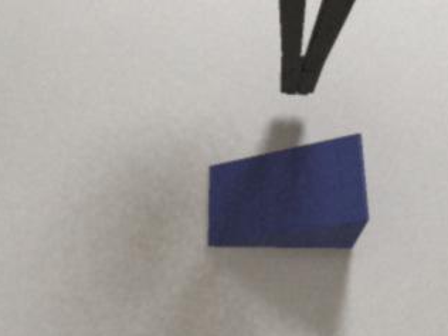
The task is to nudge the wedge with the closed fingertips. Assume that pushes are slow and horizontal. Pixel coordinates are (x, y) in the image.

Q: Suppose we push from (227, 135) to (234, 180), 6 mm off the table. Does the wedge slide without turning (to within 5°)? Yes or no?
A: No
